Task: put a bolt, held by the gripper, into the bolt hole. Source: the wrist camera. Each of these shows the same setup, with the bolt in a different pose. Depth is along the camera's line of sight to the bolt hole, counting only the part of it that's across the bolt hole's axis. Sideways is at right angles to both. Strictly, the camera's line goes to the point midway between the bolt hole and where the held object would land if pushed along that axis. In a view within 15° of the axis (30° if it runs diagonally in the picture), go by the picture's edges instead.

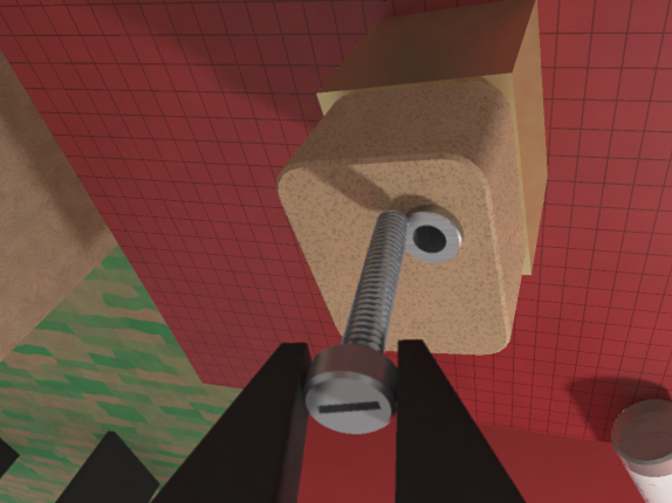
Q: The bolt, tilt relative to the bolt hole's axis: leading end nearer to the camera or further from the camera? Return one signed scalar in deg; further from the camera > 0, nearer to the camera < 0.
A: 7
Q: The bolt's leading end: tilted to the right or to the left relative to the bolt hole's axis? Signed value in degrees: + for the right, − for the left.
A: -7
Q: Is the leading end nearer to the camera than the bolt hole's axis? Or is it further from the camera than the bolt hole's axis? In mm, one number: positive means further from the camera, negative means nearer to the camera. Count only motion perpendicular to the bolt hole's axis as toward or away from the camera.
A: -0.9
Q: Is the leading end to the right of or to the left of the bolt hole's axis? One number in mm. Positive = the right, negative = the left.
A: -11.5
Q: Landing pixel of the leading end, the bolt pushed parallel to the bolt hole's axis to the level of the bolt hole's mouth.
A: (393,221)

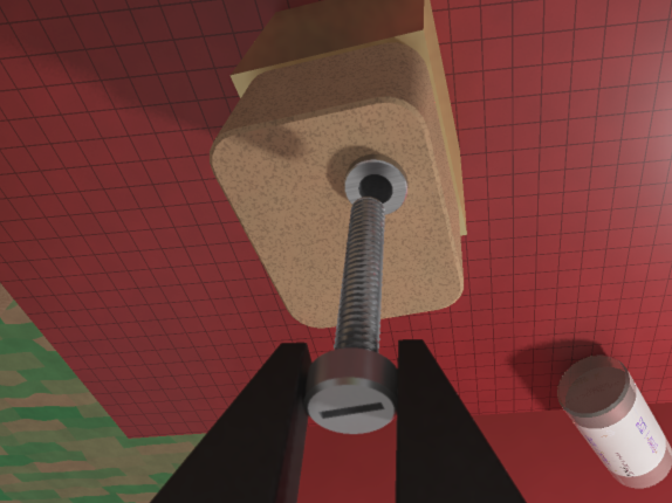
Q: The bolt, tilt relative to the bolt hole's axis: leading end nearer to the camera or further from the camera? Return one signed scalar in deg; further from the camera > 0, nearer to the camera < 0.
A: -3
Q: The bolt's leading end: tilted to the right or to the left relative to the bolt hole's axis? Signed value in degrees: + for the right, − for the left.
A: -2
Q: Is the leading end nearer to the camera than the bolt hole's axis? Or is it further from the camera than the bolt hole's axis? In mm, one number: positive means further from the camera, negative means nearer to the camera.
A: 0.4
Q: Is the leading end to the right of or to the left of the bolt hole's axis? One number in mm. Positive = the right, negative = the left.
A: -1.3
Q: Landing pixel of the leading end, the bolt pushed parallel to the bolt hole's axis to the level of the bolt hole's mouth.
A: (371,189)

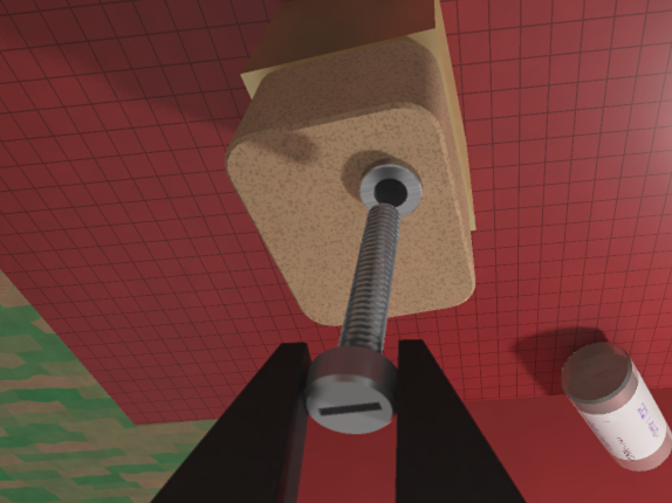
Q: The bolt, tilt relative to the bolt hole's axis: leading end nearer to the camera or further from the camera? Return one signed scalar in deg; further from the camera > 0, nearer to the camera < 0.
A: 1
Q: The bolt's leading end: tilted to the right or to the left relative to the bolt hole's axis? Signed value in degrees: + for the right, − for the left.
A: 3
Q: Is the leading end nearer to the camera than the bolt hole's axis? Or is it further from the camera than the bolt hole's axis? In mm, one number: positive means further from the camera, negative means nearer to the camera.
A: 0.7
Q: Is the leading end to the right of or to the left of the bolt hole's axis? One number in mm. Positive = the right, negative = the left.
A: -1.3
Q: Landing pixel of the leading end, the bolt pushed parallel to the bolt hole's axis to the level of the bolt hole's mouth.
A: (386,195)

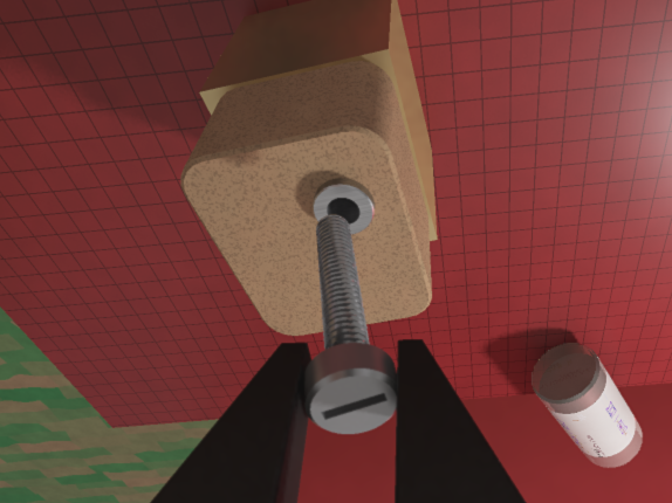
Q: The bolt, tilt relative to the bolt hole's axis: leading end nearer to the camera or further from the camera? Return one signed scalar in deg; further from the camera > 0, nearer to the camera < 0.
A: 8
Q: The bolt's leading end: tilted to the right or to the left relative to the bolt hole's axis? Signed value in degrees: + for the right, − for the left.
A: -8
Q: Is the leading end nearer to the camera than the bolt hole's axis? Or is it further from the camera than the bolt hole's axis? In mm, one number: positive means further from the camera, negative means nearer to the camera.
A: -3.4
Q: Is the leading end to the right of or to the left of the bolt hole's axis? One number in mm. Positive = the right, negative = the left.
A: -2.3
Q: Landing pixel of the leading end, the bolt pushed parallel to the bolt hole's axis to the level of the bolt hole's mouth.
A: (337,201)

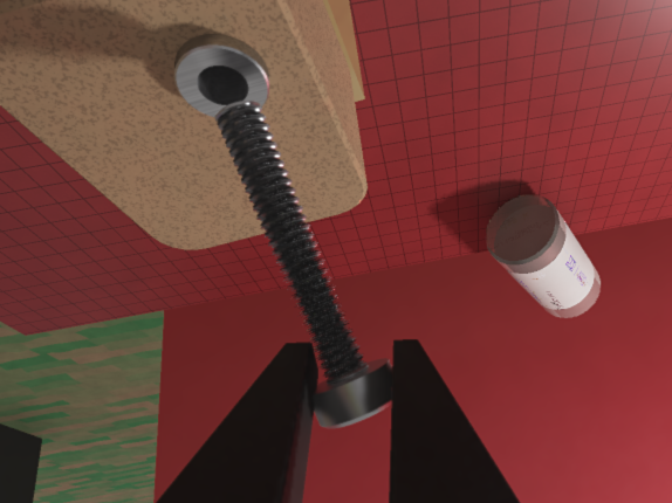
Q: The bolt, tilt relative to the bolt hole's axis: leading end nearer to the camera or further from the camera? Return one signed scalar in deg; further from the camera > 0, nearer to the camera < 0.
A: -27
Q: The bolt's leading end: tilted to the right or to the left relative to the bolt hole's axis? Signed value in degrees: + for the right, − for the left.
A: -22
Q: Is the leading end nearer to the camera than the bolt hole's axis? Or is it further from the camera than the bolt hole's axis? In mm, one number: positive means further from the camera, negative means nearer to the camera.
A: -1.5
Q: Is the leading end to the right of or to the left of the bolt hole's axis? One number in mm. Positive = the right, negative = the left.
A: 2.7
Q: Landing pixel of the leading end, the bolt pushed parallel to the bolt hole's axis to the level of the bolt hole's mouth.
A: (236,82)

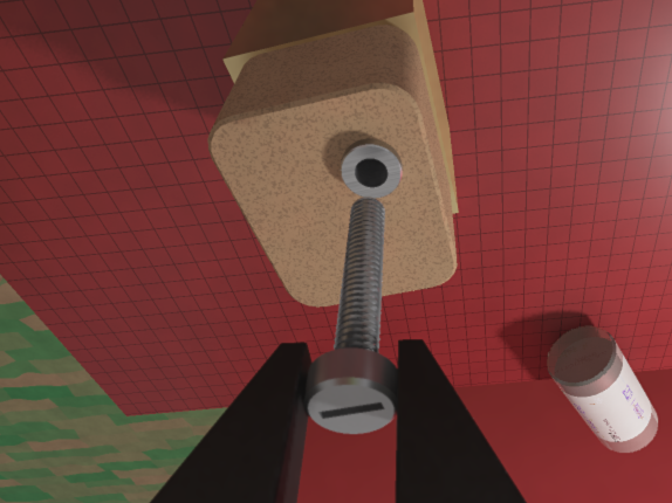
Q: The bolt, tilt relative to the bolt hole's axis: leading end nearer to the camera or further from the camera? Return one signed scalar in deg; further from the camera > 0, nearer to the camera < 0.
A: 0
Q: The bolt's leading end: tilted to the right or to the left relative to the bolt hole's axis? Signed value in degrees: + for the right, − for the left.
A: 0
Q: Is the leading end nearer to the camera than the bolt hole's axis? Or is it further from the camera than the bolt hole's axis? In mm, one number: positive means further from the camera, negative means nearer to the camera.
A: 0.0
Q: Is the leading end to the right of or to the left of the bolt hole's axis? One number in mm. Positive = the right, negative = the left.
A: 0.0
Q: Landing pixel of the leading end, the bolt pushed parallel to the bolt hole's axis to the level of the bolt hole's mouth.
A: (371,173)

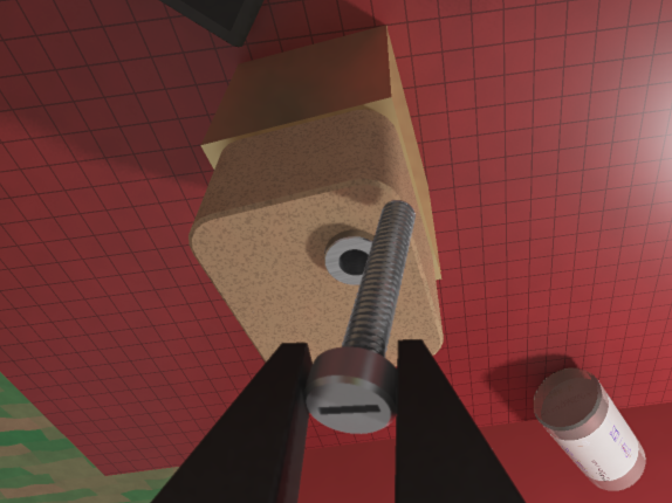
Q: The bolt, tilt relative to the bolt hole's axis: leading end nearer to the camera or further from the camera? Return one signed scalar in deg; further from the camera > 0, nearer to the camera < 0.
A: -2
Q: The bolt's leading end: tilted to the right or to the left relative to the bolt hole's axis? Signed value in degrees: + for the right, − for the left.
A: 11
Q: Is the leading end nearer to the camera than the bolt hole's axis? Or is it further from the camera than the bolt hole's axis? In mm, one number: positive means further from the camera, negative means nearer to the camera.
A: -18.8
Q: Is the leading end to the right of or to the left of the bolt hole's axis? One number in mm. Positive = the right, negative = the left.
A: 13.1
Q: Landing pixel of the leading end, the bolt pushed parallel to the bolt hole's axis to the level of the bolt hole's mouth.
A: (398,210)

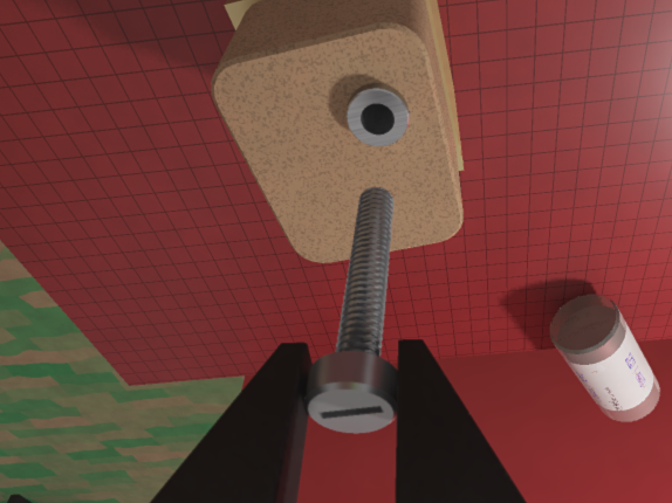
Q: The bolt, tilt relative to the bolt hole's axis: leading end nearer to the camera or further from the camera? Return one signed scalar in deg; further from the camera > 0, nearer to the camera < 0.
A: -2
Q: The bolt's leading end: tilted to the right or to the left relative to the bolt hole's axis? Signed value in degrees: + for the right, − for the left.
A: 2
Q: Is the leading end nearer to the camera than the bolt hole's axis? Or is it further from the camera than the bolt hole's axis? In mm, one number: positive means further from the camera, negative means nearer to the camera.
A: 8.5
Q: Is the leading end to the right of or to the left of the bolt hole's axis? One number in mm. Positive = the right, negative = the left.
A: 1.3
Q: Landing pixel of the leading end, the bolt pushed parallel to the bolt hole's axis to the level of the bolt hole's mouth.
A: (380,145)
